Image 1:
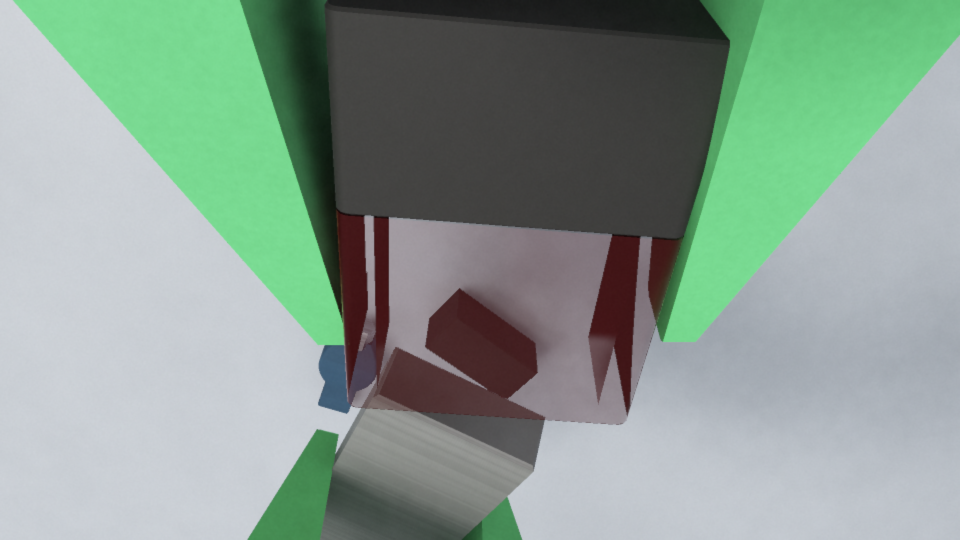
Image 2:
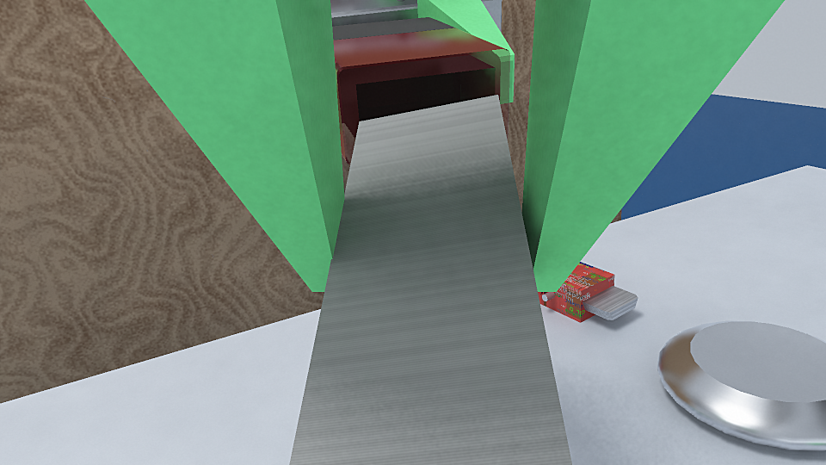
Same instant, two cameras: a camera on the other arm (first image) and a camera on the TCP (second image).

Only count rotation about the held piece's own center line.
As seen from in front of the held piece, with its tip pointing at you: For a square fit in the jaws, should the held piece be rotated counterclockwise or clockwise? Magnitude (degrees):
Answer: counterclockwise, 11°

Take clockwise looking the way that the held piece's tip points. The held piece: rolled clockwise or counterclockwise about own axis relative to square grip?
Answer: counterclockwise

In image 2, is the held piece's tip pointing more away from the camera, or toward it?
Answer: away
